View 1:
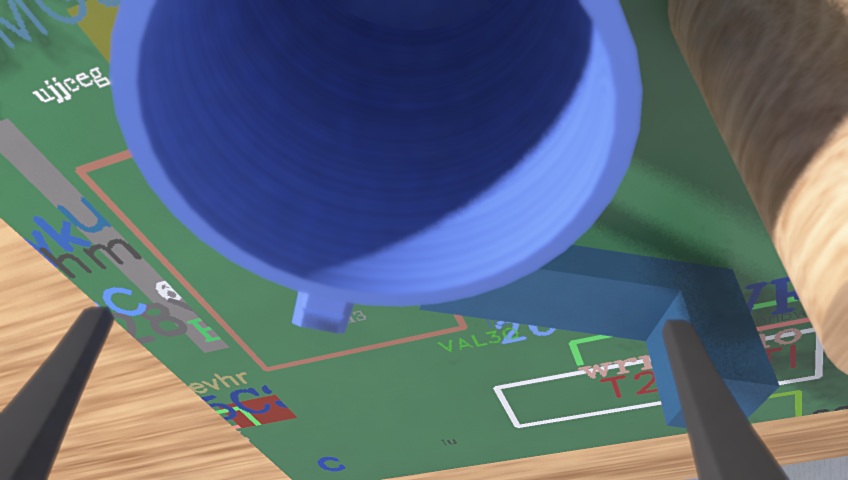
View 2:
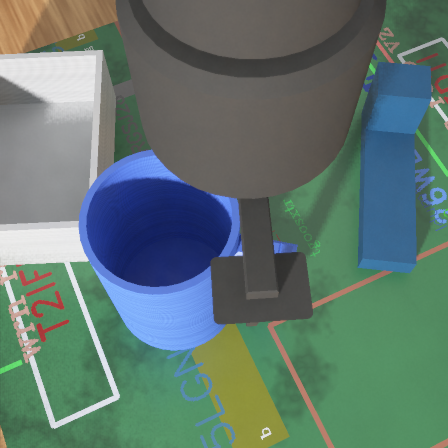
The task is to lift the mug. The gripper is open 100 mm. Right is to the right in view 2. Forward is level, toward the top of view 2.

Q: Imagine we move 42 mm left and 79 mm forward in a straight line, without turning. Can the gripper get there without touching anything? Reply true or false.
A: false
